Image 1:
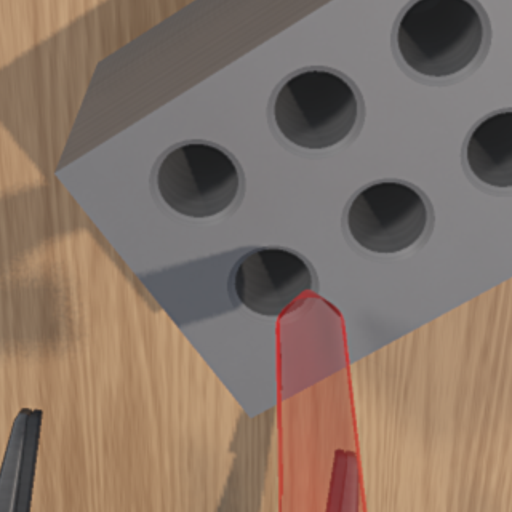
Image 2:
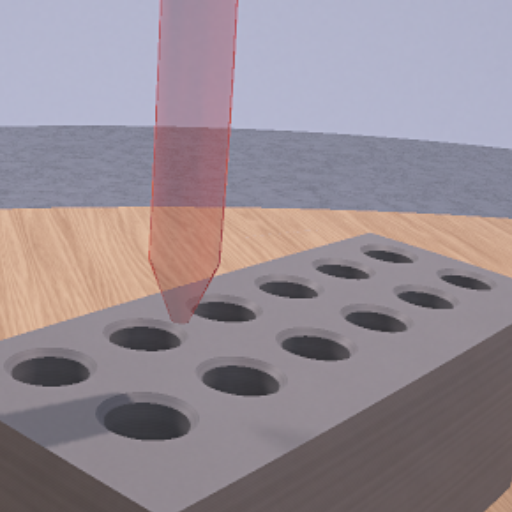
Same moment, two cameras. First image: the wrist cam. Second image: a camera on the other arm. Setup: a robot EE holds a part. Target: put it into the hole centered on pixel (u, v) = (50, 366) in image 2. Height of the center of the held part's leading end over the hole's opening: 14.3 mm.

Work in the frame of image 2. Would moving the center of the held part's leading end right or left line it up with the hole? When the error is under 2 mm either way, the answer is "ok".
Left
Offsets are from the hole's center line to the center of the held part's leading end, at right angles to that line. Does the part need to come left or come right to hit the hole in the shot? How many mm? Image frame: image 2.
Left, 22 mm
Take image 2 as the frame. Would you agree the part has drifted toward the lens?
Yes
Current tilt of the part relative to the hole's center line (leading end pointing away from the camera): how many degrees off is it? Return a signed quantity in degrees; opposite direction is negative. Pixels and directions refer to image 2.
0.0
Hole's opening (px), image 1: (197, 184)
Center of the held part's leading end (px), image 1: (308, 296)
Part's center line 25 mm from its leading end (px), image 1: (313, 375)
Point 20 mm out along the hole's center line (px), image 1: (191, 234)
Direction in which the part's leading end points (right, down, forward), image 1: [-0.04, -0.47, 0.88]
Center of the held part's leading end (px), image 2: (179, 320)
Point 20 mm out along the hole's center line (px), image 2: (51, 262)
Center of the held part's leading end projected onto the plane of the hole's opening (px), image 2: (174, 397)
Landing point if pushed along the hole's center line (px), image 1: (305, 258)
